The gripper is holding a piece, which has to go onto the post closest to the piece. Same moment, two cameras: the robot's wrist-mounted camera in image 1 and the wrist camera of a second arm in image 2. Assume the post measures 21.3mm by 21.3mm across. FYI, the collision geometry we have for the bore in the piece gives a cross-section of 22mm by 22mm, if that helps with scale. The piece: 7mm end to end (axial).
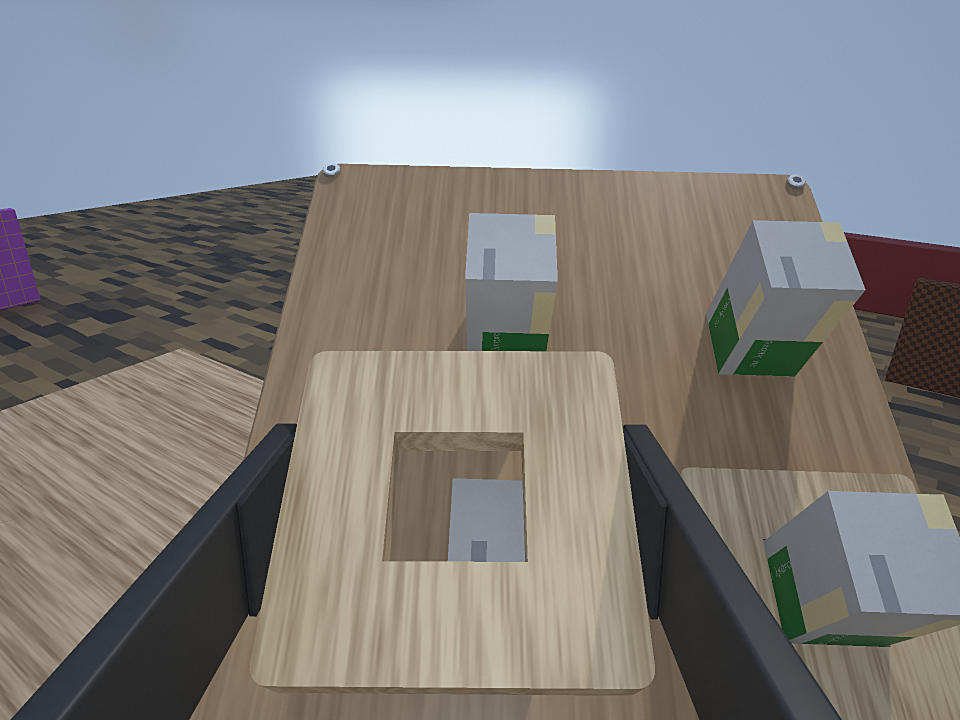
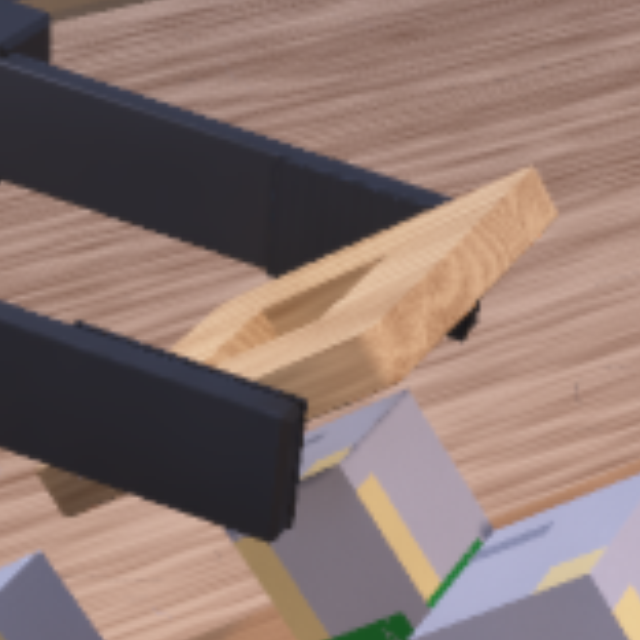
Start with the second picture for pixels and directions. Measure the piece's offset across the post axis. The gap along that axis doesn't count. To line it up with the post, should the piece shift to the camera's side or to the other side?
the camera's side
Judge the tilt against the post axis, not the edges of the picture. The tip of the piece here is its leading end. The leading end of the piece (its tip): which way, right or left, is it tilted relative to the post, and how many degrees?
Left, 2°
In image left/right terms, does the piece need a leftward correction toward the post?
Yes
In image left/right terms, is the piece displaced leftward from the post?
No
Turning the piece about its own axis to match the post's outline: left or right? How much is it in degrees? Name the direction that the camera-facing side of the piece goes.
2 degrees left
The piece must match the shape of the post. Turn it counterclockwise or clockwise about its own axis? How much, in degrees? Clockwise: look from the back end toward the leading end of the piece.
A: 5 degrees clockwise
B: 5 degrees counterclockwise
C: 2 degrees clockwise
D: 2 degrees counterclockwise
C
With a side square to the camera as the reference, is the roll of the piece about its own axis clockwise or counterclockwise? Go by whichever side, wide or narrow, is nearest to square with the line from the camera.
Clockwise
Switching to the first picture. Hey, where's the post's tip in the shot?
(508, 536)
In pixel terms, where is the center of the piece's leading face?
(458, 509)
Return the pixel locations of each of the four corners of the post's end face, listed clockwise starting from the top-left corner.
(452, 478), (565, 482), (570, 600), (445, 596)
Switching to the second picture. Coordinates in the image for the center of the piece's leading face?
(317, 363)
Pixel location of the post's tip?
(311, 451)
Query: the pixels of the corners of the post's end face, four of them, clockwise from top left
(287, 440), (407, 387), (337, 462), (214, 515)
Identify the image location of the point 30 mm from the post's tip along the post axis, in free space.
(182, 248)
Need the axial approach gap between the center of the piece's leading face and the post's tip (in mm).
8.2
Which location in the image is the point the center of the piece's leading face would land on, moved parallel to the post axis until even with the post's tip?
(350, 416)
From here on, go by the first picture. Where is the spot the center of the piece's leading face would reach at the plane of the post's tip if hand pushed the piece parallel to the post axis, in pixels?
(459, 524)
